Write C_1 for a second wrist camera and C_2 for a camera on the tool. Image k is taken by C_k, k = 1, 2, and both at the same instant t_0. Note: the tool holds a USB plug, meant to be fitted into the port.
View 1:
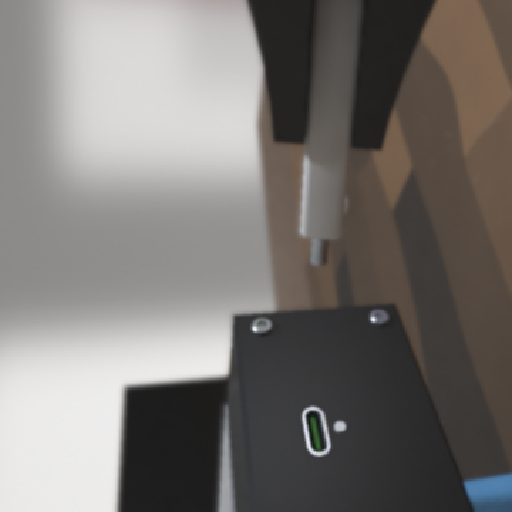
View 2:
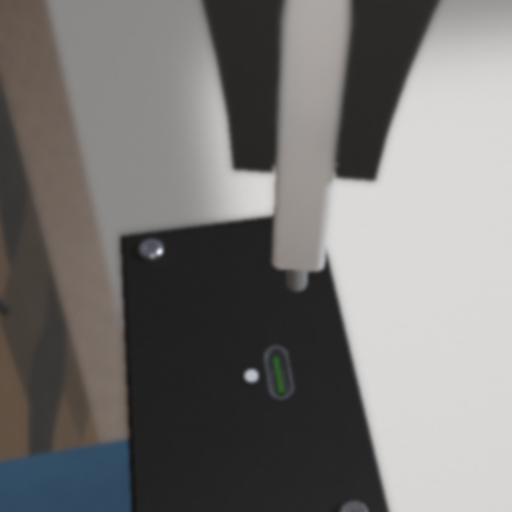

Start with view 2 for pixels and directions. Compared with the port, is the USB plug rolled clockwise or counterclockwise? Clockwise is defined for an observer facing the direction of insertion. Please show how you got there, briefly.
Across its tip, its midline runs from (287, 264) to (307, 265)
Matched to the port, that would run from (287, 265) to (307, 263)
So it's rolled about 13° clockwise
Answer: Clockwise
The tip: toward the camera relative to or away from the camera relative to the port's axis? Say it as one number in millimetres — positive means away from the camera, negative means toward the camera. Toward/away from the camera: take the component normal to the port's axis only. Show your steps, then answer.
View 2: tip at (297, 264), port at (278, 372)
View 1: tip at (320, 249), port at (315, 430)
Let g be the gap along the axis, d the offset away from view 2's camera, and s the offset to the right in view 2
s ≈ 3.2 mm
In view 2 it looks 12.8 mm out along the axis: 0.49 g + 0.87 d - 0.02 s = 12.8
In view 1 it looks 25.7 mm out along the axis: 0.59 g - 0.8 d - 0.16 s = 25.7
Solving: g = 36.6 mm, d = -5.8 mm
Answer: -5.8
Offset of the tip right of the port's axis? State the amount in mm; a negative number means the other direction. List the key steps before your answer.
Tip at (297, 264), port at (278, 372)
Gap along the axis ≈ 36.8 mm
Pushed straight in, it lands at (299, 403)
Its miss has a component of 20.1 px right
Scale that way ≈ 6.32 px/mm
Offset = 20.1 / 6.32 = 3.2 mm
Answer: 3.2
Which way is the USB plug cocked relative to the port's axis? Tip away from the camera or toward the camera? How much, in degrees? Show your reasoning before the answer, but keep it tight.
If it were straight, the USB plug would be seen about 36° from end-on
It's seen about 37° from end-on
Its back end leans 37 - 36 = 1° away from the camera, so its tip points toward the camera
Answer: Toward, 1°
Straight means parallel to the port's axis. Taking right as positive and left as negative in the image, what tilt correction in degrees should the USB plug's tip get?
3°
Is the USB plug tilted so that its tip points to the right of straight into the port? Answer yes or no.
no
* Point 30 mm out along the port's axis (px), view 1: (337, 309)
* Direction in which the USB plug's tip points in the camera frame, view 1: [-0.11, 0.84, 0.54]
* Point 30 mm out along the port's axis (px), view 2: (272, 261)
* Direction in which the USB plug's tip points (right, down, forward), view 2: [-0.12, 0.65, 0.75]
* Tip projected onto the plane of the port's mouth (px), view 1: (297, 403)
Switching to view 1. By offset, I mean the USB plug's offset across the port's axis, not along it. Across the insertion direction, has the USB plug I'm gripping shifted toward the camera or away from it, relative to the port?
It has shifted away from the camera.
